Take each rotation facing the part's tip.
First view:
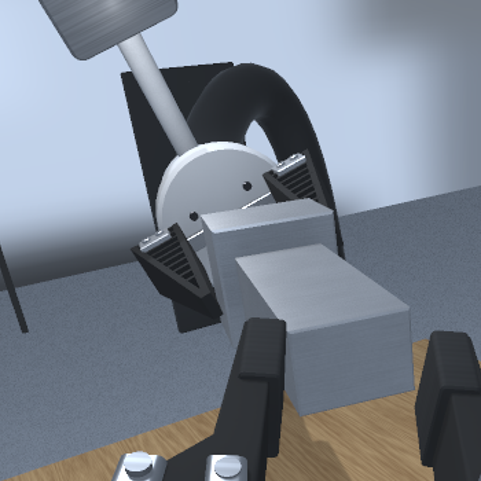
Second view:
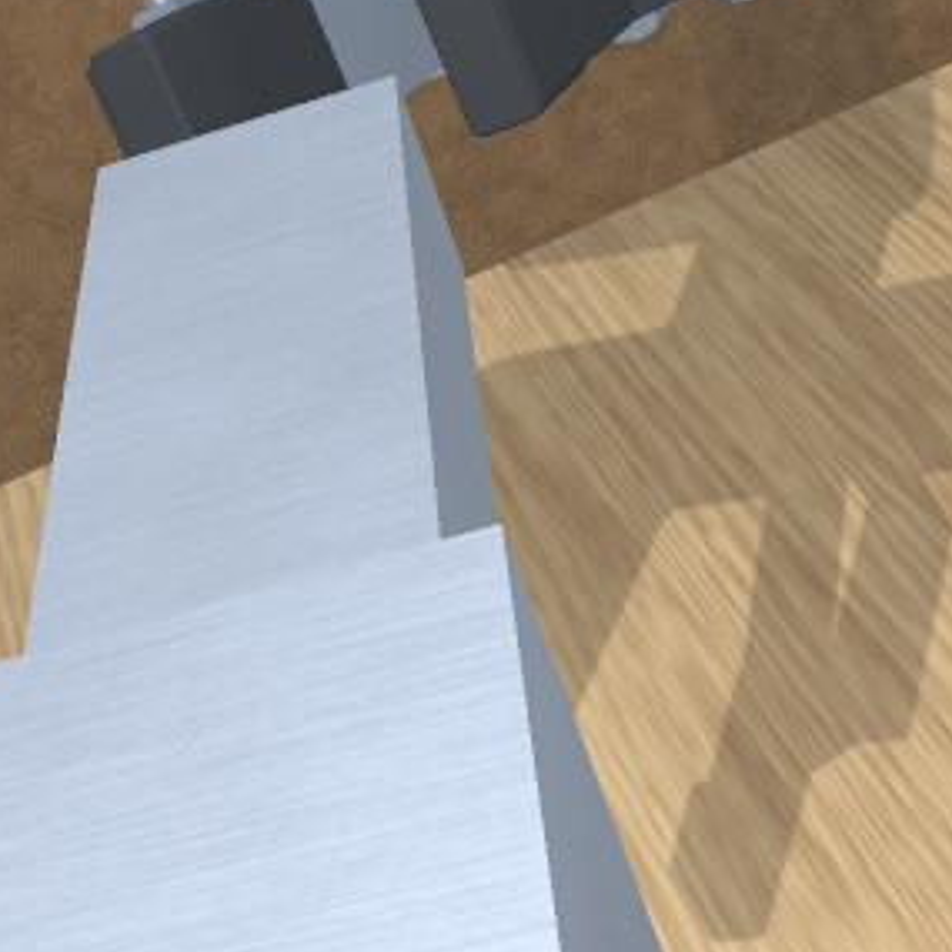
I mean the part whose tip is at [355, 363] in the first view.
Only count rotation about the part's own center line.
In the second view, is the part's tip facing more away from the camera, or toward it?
Away
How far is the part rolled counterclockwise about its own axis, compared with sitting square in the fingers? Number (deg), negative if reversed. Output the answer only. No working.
-20
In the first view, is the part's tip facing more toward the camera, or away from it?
Toward
